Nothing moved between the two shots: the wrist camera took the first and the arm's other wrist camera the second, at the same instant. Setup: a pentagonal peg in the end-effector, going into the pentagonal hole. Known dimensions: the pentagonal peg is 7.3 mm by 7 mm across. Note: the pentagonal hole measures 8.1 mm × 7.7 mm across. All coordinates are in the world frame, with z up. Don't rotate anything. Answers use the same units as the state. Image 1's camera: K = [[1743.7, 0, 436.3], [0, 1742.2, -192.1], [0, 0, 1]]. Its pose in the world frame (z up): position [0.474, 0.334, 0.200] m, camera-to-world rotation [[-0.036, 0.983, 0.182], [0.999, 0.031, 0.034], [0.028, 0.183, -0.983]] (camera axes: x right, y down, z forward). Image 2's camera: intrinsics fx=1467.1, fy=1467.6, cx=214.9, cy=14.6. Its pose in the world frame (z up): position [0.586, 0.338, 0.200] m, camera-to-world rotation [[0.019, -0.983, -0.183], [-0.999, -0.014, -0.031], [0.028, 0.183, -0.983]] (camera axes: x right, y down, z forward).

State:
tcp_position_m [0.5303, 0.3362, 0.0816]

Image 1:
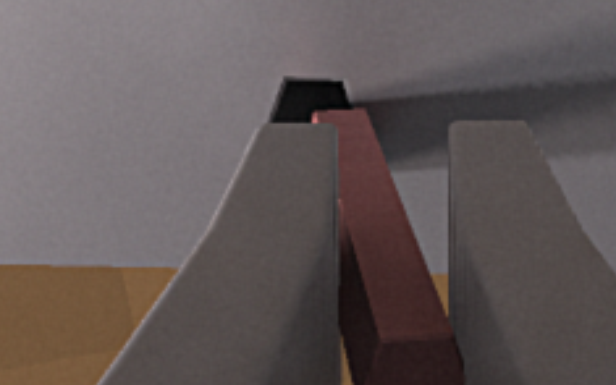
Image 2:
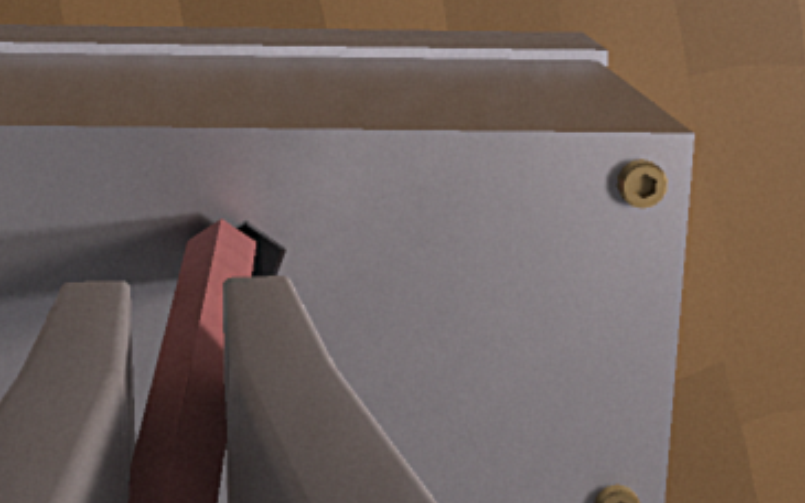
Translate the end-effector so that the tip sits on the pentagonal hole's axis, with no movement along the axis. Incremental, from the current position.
[-0.0018, -0.0025, 0.0000]
